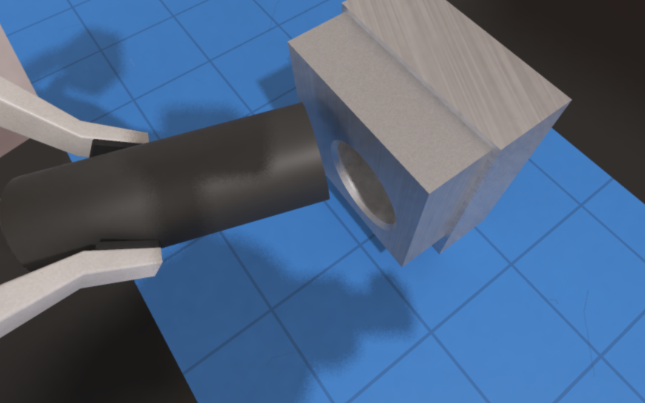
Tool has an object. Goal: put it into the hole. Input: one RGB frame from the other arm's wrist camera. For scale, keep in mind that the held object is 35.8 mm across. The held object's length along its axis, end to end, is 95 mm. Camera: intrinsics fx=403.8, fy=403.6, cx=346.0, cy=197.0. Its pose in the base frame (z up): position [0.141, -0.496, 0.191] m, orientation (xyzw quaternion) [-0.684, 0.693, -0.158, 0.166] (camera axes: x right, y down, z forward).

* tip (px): [315, 151]
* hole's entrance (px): [361, 186]
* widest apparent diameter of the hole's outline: 96 px
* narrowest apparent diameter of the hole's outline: 29 px
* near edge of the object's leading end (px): [316, 143]
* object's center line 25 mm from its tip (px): [246, 170]
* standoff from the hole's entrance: 10.9 mm
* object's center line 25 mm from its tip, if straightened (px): [255, 188]
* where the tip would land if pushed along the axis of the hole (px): [340, 136]

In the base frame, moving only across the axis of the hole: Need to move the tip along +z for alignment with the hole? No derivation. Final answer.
no

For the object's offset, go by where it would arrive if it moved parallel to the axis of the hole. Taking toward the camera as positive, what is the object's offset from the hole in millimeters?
10.3 mm

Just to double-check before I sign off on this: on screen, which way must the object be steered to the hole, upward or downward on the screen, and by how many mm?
Downward, 20.3 mm

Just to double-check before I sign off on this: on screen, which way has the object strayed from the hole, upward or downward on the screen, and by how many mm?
Upward, 20.3 mm

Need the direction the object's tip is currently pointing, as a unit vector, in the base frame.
[0.29, -0.96, 0.01]

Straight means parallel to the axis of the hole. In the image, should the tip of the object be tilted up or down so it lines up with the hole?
up

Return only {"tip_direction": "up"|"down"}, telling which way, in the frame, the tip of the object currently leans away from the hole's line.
{"tip_direction": "down"}

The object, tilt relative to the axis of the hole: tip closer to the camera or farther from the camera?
closer

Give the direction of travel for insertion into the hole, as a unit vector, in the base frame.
[0.58, -0.81, 0.00]
